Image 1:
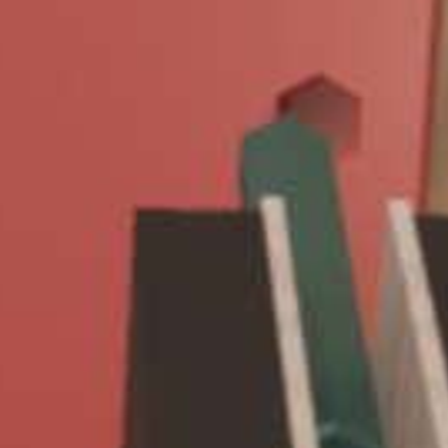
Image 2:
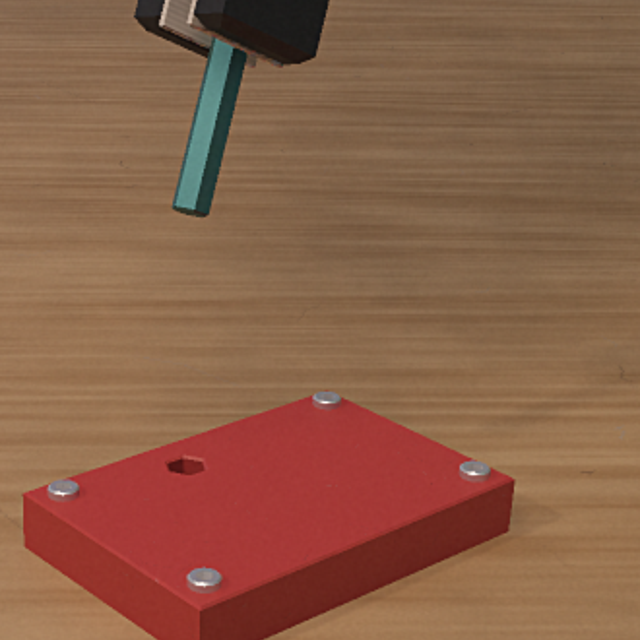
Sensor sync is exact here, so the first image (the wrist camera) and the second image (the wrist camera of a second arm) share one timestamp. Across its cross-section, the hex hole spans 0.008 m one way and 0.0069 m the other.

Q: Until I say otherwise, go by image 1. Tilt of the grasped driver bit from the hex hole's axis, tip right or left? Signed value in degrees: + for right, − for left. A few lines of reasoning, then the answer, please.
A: Tip at (282, 155)
30 mm back along its center line: (316, 383)
If it were straight, that would be at (234, 173)
The difference has a component of 78.2 px right
At about 16.13 px/mm, that's 78.2 / 16.13 = 4.8 mm
Its rear end leans asin(4.8 / 30) = 9° that way, so its tip points left
Answer: -9

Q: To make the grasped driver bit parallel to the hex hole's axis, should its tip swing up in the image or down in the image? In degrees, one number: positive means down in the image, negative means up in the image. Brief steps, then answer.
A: Tip at (282, 155)
30 mm back along its center line: (316, 383)
If it were straight, that would be at (234, 173)
The difference has a component of 213.3 px down in the image
At about 16.08 px/mm, that's 213.3 / 16.08 = 13.3 mm
Its rear end leans asin(13.3 / 30) = 26° that way, so its tip points up in the image
Answer: 26

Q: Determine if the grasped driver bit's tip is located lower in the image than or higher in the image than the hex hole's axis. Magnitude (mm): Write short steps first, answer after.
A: Tip at (282, 155), hex hole at (316, 123)
Gap along the axis ≈ 50.2 mm
Pushed straight in, it lands at (338, 135)
Its miss has a component of 12.6 px down in the image
Scale that way ≈ 11.21 px/mm
Offset = 12.6 / 11.21 = 1.1 mm
Answer: 1.1 mm lower
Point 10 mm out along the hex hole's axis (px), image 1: (306, 125)
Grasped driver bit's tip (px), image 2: (189, 213)
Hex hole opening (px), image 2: (186, 464)
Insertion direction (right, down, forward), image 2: [-0.01, 0.90, 0.44]
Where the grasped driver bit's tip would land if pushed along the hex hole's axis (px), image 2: (183, 459)
